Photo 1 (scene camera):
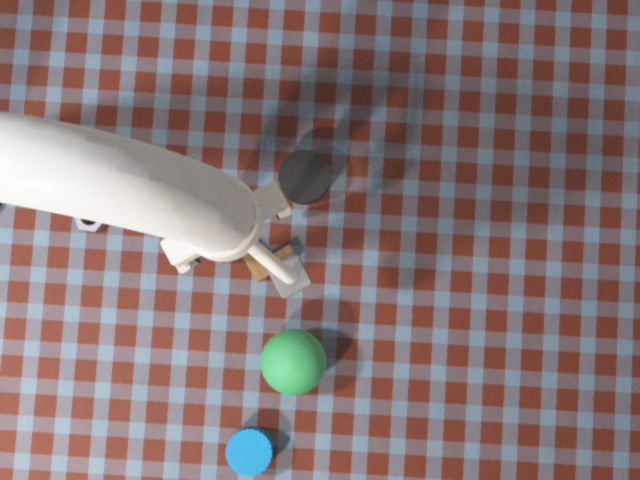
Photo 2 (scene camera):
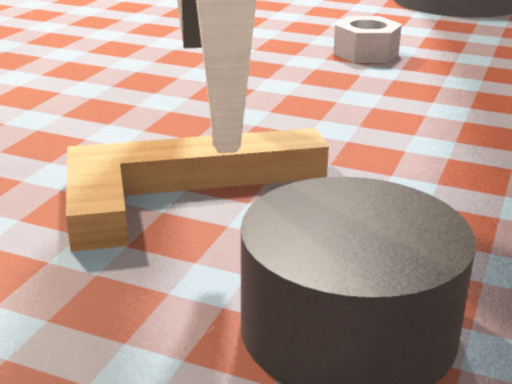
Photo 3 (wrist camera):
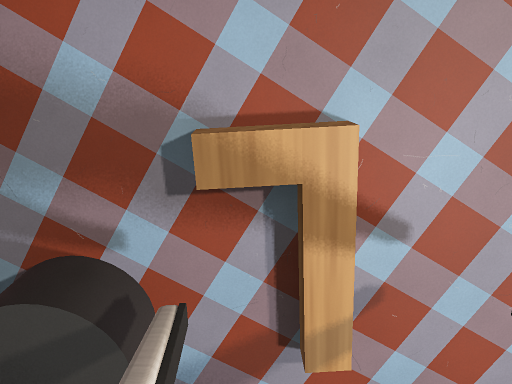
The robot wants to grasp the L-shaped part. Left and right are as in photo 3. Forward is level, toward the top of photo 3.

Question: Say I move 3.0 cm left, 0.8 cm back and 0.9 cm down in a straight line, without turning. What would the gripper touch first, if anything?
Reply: The cylinder
